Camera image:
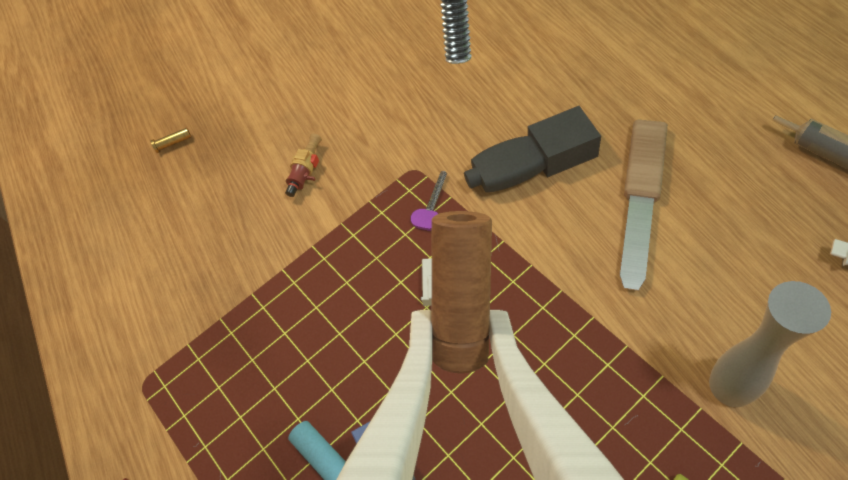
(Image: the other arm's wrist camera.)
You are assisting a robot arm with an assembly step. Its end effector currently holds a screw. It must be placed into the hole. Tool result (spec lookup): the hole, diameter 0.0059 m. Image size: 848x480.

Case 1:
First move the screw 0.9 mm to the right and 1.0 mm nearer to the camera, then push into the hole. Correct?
No. Tilt the screw's back end 5° to the right and 17° further from the camera, pivoting on its leading end. Then make that move, and push it straight in.
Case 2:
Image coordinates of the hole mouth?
(461, 217)
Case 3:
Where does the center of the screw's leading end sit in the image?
(458, 59)
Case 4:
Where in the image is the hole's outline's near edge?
(461, 221)
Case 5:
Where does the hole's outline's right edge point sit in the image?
(476, 217)
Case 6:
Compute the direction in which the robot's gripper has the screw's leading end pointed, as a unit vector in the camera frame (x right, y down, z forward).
[0.10, 0.83, 0.55]
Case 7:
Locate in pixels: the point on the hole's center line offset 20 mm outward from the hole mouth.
(462, 113)
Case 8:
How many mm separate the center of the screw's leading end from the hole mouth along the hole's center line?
29.6 mm
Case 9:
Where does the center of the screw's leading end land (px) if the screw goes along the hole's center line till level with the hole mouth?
(456, 216)
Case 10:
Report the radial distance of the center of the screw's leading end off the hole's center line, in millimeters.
1.4
